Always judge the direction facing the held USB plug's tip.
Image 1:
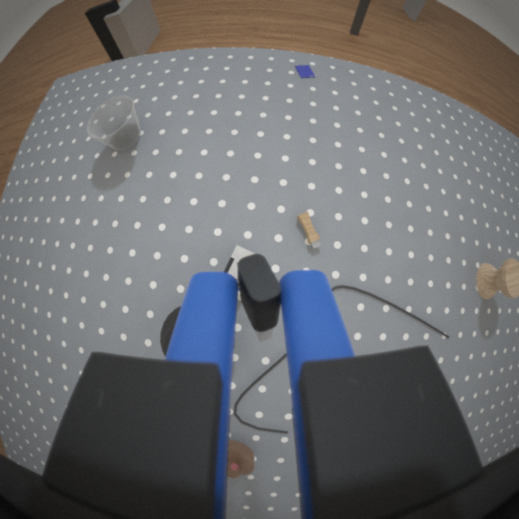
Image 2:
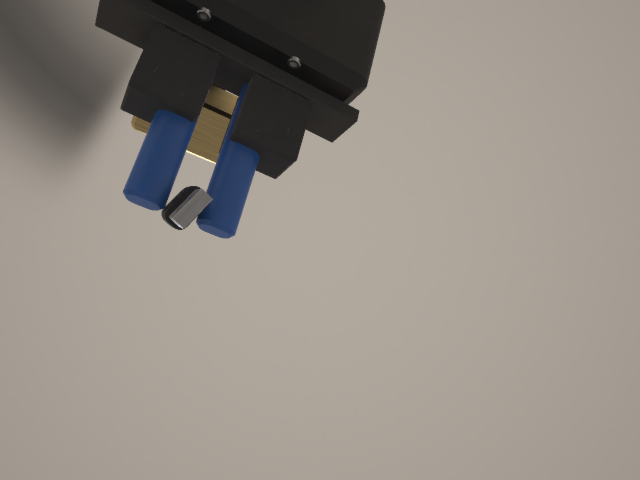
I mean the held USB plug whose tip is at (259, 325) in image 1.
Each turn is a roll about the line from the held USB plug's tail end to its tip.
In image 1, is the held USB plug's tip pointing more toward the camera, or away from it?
away
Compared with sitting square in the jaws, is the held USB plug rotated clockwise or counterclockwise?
clockwise
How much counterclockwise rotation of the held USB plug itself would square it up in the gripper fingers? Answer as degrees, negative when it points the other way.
22
